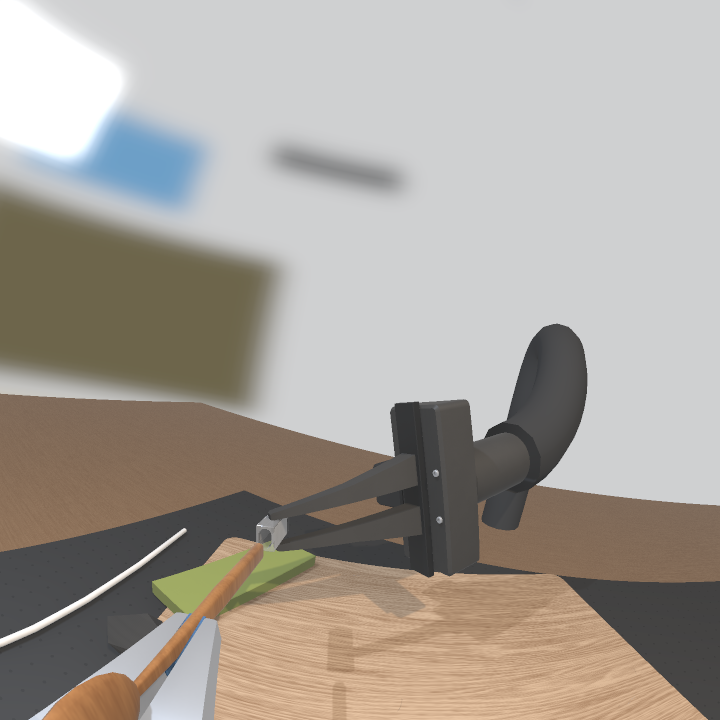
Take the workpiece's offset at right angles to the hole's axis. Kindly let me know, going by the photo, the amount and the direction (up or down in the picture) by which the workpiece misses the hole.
Down, 2.7 mm
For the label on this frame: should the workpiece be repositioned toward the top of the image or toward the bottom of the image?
Top
